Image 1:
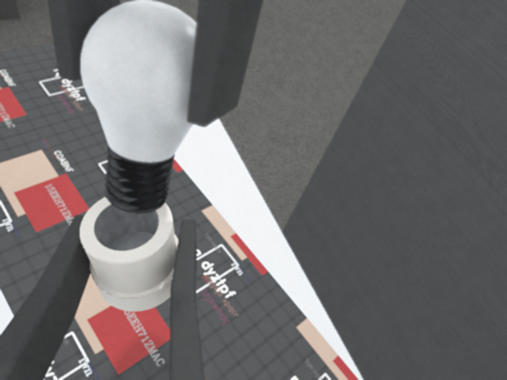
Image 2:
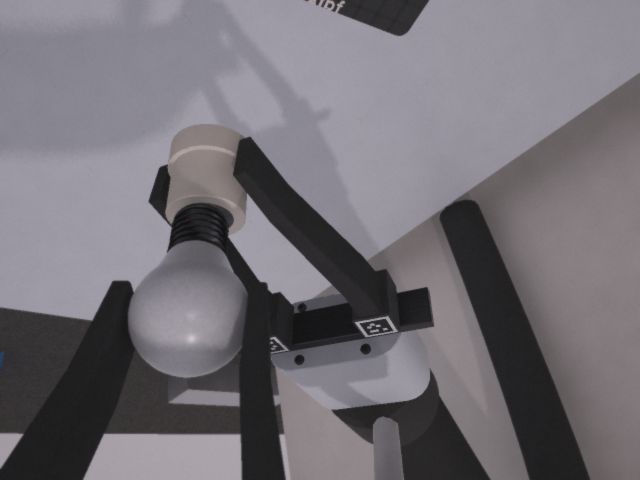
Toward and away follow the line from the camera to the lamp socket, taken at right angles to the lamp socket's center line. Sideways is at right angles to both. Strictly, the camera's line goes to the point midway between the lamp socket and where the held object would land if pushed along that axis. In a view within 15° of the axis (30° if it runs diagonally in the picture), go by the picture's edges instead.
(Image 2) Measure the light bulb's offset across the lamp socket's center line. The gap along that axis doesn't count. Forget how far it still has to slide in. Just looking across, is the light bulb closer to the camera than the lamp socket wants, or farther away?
closer
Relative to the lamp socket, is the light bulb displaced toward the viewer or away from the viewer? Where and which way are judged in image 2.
Toward the viewer
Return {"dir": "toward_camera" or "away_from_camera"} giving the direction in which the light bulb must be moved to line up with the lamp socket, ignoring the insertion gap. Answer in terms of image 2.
{"dir": "away_from_camera"}
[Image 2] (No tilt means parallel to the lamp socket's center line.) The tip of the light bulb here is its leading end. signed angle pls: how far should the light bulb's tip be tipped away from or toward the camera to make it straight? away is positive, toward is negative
-18°
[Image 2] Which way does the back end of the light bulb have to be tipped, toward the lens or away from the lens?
Away from the lens
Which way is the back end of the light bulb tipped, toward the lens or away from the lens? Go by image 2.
Toward the lens
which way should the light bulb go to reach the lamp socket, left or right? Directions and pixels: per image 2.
right
